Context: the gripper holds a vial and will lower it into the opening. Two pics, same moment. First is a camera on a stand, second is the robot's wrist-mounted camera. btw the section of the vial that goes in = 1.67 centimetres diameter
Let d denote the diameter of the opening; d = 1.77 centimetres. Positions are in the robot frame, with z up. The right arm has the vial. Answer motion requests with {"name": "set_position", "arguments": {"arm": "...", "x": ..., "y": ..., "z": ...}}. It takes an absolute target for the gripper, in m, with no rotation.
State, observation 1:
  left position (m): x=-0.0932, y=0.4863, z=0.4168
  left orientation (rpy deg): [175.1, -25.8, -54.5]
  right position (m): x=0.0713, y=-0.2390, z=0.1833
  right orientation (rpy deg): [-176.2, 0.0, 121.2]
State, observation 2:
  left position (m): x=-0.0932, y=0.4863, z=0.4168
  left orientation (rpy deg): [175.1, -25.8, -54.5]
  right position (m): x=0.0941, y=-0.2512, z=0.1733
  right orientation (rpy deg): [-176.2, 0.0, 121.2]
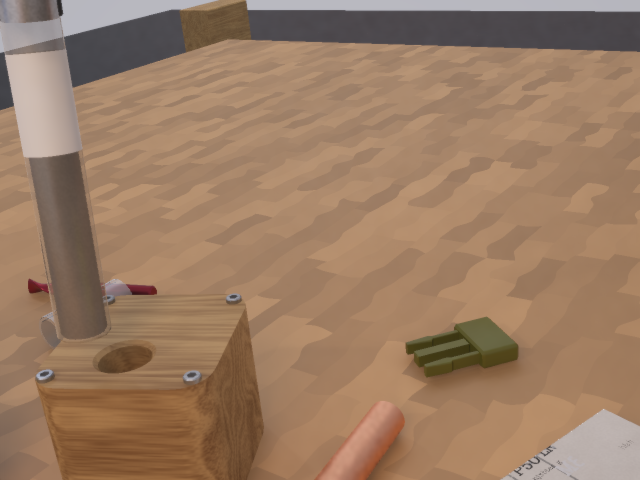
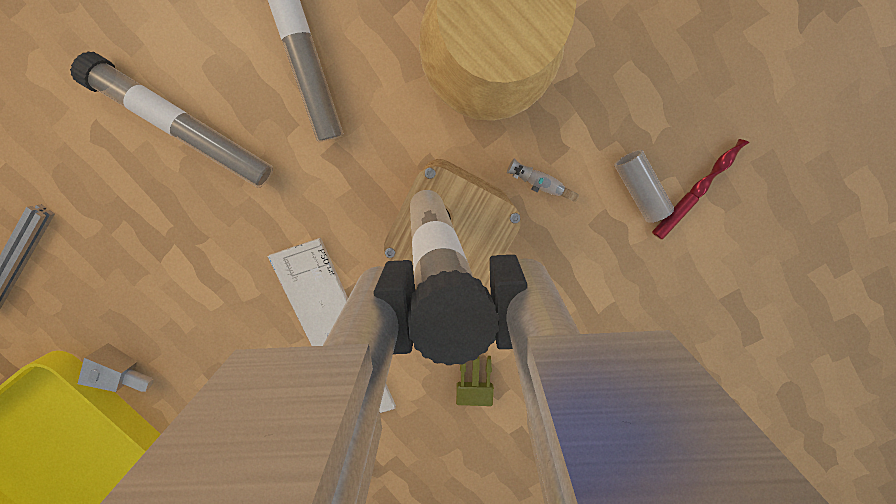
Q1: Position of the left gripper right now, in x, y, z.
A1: x=-0.0932, y=0.4863, z=0.4168

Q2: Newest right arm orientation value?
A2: [-176.2, 0.0, 121.2]

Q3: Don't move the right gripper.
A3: {"name": "set_position", "arguments": {"arm": "right", "x": 0.0941, "y": -0.2512, "z": 0.1733}}
